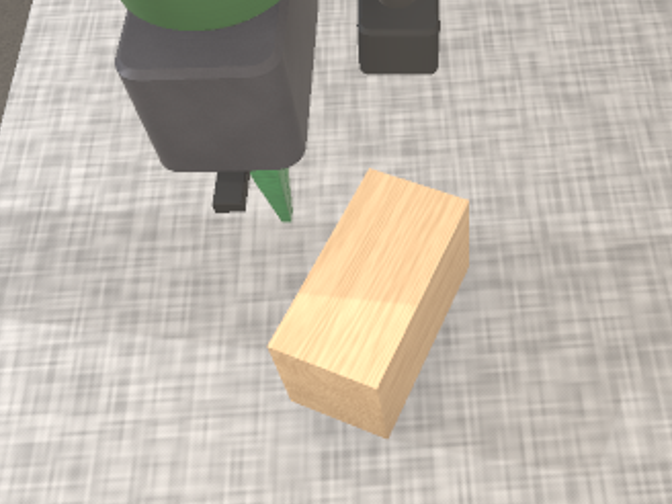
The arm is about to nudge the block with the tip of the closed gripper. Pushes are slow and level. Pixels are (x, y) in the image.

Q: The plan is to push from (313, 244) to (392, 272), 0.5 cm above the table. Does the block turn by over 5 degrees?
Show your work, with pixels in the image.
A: In the image, it goes mostly right.
The center of mass is at (378, 302). Projected to the push's height, it's at (382, 326).
The push's line passes above the center of mass.
Pushing right, above the center of mass, turns it clockwise.
Answer: Yes.
